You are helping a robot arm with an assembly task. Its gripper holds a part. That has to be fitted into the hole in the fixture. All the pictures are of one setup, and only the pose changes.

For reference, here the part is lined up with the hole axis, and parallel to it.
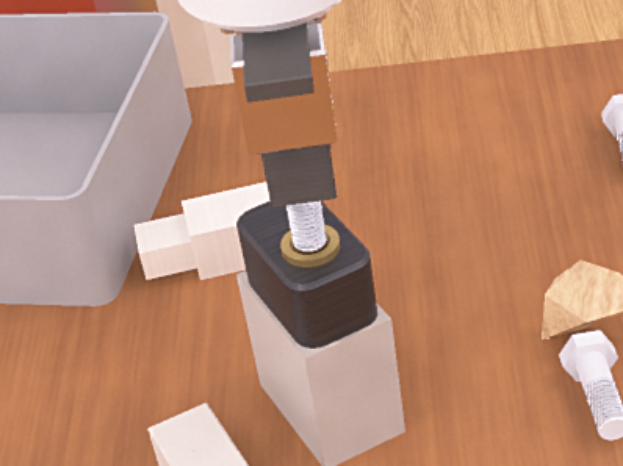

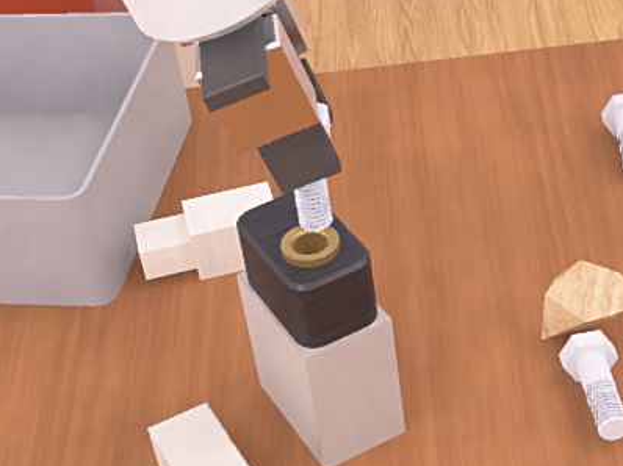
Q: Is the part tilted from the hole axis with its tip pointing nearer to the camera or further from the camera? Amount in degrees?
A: 0°
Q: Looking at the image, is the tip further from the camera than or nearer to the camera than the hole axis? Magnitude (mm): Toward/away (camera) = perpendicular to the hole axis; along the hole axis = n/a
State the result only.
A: Further, 10.6 mm
